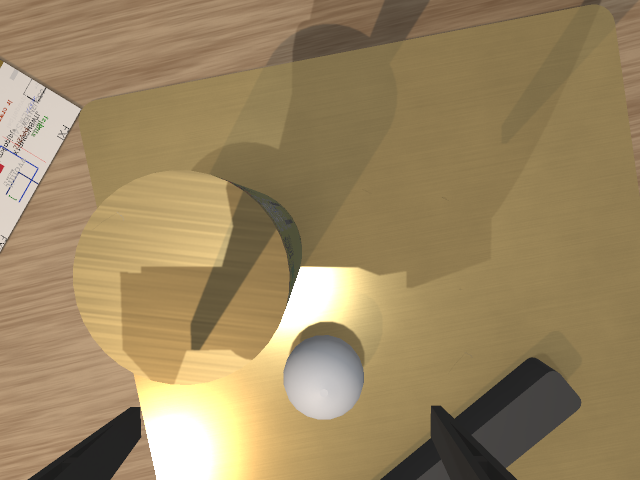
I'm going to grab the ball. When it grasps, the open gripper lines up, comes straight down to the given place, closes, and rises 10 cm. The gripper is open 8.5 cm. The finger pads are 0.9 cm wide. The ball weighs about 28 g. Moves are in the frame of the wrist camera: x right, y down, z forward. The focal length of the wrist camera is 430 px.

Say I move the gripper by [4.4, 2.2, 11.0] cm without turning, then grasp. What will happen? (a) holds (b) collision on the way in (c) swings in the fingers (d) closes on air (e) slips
b
